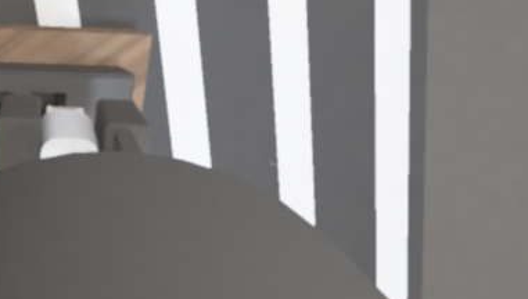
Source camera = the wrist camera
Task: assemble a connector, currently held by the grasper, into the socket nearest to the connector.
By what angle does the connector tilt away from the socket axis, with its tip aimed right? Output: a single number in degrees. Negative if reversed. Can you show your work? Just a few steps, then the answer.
Tip at [64, 116]
30 mm back along its center line: [67, 143]
If it were straight, that would be at [94, 144]
The difference has a component of 26.1 px left
At about 3.44 px/mm, that's 26.1 / 3.44 = 7.6 mm
Its rear end leans asin(7.6 / 30) = 15° that way, so its tip points right
Final answer: +15
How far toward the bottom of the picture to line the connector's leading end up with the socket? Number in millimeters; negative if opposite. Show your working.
Tip at [64, 116], socket at [48, 103]
Gap along the axis ≈ 11.9 mm
Pushed straight in, it lands at [54, 107]
Its miss has a component of 4.7 px toward the bottom of the picture
Scale that way ≈ 2.81 px/mm
Offset = 4.7 / 2.81 = 1.7 mm
Final answer: -1.7
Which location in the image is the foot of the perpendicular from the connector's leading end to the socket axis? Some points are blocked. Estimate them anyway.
[58, 111]
